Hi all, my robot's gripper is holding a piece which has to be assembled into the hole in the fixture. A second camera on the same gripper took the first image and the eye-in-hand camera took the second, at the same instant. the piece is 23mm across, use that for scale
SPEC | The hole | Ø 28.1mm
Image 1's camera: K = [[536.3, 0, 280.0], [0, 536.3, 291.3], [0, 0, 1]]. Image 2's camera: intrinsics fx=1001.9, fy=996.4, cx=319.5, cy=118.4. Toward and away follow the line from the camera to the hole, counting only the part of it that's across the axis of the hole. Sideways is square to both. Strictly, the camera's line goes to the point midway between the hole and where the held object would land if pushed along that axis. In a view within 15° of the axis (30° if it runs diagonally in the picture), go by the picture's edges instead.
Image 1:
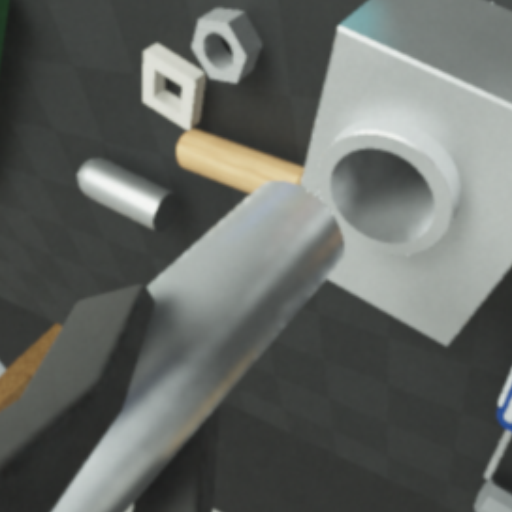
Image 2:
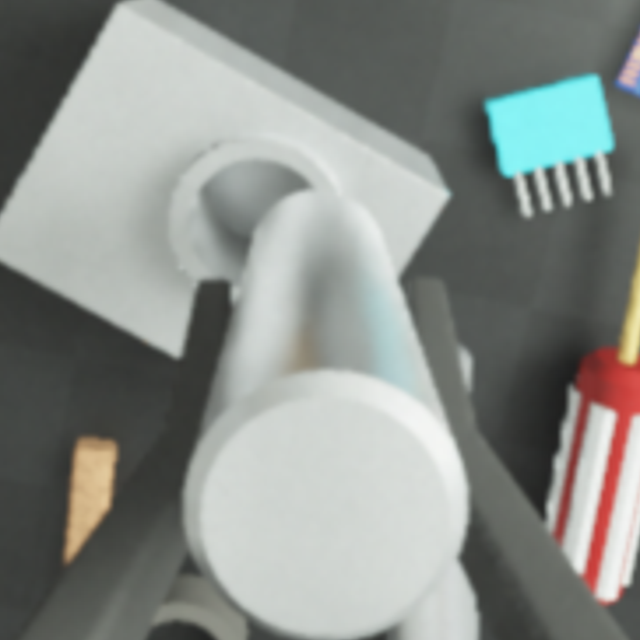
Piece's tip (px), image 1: (301, 224)
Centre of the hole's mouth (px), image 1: (380, 198)
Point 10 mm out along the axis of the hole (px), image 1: (363, 221)
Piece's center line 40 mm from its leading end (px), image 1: (171, 356)
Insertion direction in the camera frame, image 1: [0.51, -0.65, 0.56]
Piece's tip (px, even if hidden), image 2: (317, 253)
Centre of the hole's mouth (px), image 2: (257, 225)
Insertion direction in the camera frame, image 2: [0.00, -0.17, 0.99]
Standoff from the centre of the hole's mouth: 28 mm
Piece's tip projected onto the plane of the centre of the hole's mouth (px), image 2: (317, 212)
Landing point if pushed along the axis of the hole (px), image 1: (359, 155)
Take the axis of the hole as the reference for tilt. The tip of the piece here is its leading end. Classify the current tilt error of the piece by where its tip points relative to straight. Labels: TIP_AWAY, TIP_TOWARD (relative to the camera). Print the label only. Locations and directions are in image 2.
TIP_AWAY
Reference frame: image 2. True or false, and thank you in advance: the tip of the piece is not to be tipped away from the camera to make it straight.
True
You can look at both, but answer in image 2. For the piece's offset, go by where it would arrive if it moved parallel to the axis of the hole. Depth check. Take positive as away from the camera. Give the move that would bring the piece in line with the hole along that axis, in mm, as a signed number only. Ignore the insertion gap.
+4
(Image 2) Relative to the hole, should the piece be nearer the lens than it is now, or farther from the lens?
Farther
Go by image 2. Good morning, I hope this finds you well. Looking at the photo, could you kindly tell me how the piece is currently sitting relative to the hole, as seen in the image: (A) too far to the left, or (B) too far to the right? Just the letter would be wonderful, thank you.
B
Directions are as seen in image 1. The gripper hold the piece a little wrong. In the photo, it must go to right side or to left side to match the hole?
Right side
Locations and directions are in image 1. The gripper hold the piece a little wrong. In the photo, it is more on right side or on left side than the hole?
Left side
